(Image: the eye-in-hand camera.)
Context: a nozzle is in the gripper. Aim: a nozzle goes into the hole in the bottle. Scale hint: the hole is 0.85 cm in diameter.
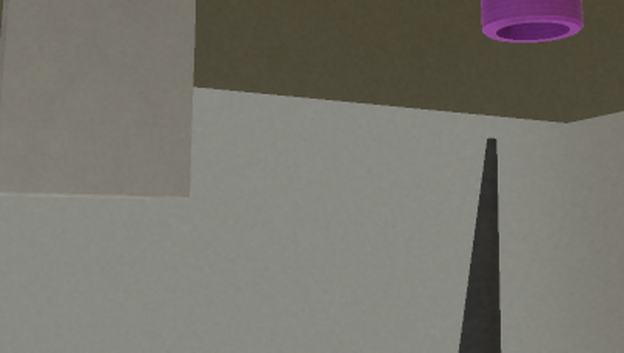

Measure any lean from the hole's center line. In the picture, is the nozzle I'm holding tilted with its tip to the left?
No
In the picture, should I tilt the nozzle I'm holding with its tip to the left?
Yes
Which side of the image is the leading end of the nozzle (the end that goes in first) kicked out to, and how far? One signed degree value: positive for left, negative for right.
-5°
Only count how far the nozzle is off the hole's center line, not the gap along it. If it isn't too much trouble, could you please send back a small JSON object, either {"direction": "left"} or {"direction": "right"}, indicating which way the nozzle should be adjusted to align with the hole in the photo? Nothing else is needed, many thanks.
{"direction": "right"}
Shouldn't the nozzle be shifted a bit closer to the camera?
Yes
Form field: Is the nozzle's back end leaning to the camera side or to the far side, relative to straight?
The back end leans 20° to the camera side.
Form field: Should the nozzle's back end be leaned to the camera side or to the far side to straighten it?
The back end should be leaned 20° to the far side.
